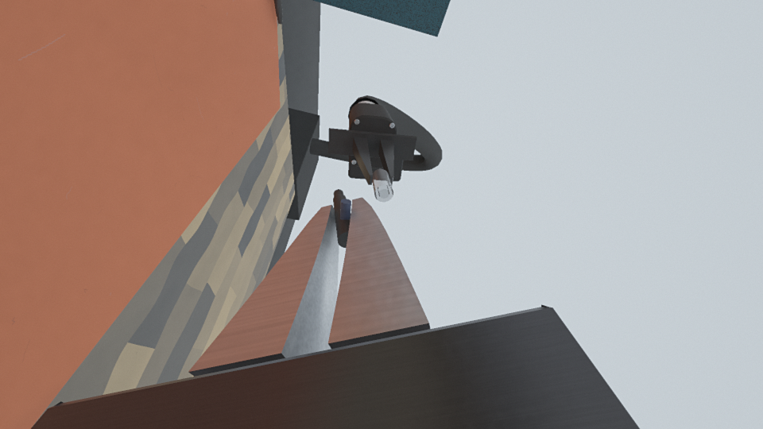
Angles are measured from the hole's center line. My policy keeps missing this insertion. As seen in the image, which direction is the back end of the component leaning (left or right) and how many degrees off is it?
Right, 7 degrees

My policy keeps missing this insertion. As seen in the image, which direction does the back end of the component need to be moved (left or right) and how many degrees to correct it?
Left, 7 degrees

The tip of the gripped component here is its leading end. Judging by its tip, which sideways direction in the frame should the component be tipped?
Right

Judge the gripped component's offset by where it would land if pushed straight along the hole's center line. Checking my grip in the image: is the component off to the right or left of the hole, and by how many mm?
Left, 29.8 mm

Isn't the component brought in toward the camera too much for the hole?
Yes

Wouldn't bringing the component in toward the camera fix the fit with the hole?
No

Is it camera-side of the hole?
Yes.
